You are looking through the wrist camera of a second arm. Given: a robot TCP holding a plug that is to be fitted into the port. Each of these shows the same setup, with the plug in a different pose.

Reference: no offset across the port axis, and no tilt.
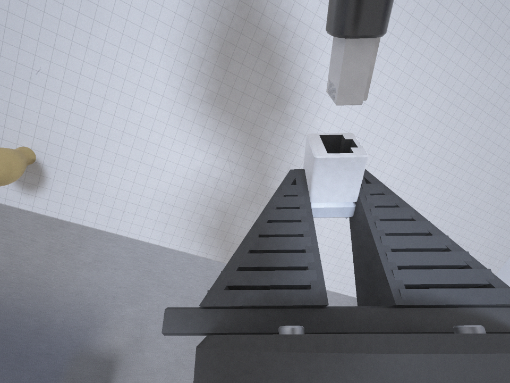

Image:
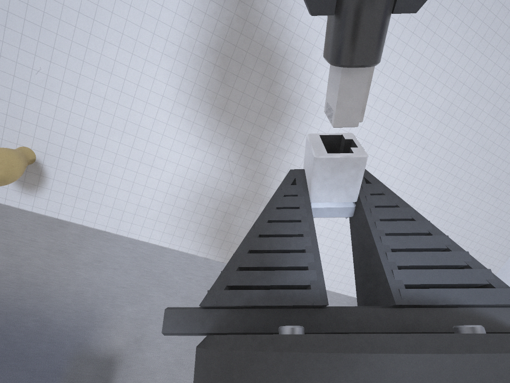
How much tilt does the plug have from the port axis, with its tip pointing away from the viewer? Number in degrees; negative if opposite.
0
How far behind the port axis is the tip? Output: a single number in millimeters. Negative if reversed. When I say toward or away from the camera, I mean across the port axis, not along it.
-0.1
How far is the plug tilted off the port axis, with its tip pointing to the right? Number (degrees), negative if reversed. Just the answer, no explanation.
0

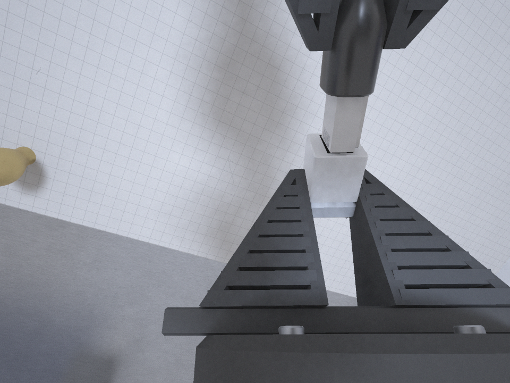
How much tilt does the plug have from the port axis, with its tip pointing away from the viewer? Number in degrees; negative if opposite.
-4
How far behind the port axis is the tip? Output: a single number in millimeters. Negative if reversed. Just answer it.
-1.7
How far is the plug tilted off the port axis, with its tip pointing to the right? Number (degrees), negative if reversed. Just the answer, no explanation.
1
